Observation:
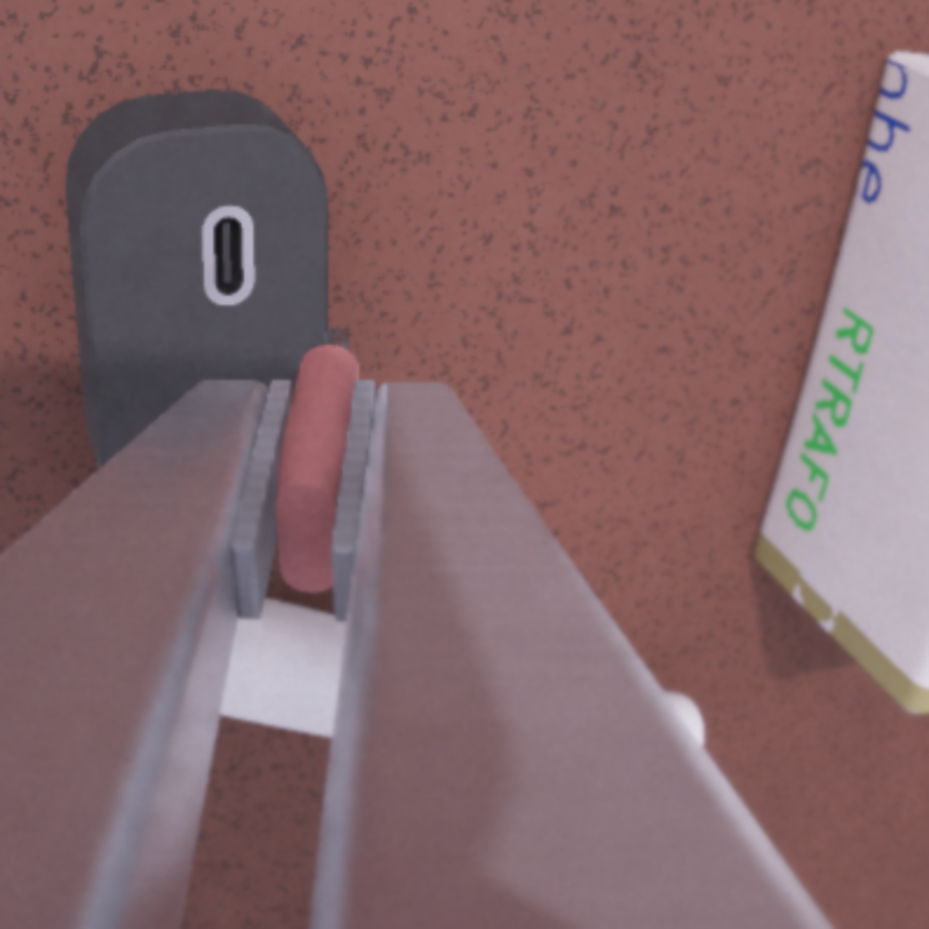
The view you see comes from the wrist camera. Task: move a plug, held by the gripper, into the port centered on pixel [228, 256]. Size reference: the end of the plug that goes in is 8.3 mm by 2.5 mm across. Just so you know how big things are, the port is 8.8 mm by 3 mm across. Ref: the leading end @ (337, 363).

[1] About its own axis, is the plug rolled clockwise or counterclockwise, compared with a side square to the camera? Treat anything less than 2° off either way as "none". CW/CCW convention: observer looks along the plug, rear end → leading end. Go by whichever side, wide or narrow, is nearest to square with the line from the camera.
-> counterclockwise

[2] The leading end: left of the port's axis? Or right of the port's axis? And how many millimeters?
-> 7.1 mm right

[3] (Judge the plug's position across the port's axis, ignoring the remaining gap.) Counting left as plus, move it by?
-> 7.1 mm

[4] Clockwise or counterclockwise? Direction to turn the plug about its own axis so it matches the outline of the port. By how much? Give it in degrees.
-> 2° clockwise

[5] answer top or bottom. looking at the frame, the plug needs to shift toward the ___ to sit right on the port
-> top

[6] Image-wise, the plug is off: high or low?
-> Low

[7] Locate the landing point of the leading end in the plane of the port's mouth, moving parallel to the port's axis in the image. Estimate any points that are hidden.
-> (298, 304)

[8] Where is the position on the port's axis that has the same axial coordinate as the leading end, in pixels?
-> (262, 313)
